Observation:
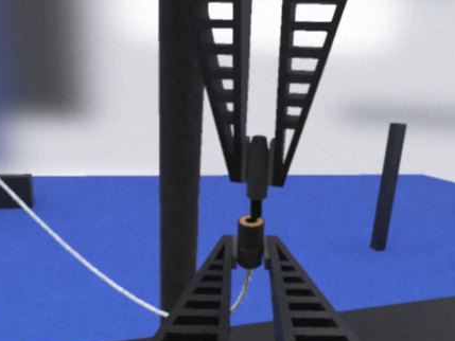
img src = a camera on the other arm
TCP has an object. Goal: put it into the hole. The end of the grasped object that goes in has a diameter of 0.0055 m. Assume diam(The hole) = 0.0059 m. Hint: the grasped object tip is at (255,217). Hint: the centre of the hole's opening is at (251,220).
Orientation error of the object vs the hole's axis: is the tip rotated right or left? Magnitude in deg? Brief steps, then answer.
Tip at (255,217)
30 mm back along its center line: (258,155)
If it were straight, that would be at (258,155)
The difference has a component of 0.0 px left
At about 2.31 px/mm, that's 0.0 / 2.31 = 0.0 mm
Its tail end leans asin(0.0 / 30) = 0° that way
Final answer: 0 degrees
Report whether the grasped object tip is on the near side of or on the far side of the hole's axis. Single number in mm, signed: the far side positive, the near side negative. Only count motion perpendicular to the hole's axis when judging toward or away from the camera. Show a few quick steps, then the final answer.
Tip at (255,217), hole at (251,220)
Gap along the axis ≈ 0.2 mm
Pushed straight in, it lands at (255,217)
Its miss has a component of 3.1 px to the far side
Scale that way ≈ 0.97 px/mm
Offset = 3.1 / 0.97 = 3.2 mm
Final answer: 3.2
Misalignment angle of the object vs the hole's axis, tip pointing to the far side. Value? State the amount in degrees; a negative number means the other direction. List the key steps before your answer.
If it were straight, the object would be seen about 63° from end-on
It's seen about 63° from end-on
Its tail end leans 63 - 63 = 0°
Final answer: 0
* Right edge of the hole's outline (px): (257,220)
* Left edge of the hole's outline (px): (244,220)
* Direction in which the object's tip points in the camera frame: [-0.02, 0.89, 0.45]
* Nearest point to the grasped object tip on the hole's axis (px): (251,220)
